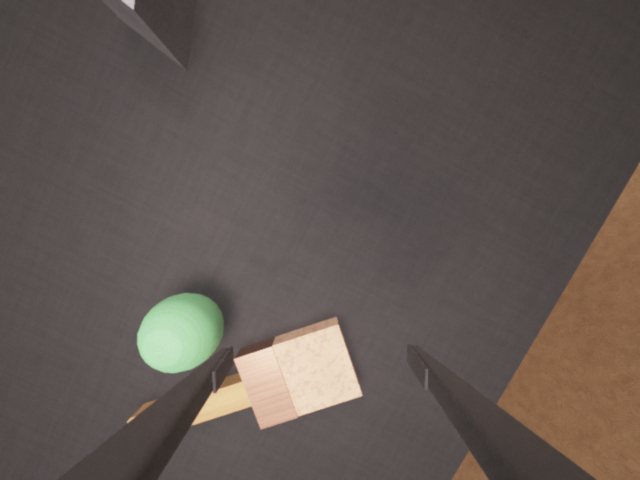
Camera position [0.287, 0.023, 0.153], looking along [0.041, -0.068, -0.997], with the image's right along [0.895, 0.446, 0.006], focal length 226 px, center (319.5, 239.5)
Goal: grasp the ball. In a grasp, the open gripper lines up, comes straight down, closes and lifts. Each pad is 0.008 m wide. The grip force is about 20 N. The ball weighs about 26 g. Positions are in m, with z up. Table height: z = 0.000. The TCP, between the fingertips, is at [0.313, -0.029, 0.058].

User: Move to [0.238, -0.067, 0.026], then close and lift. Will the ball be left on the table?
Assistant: No.
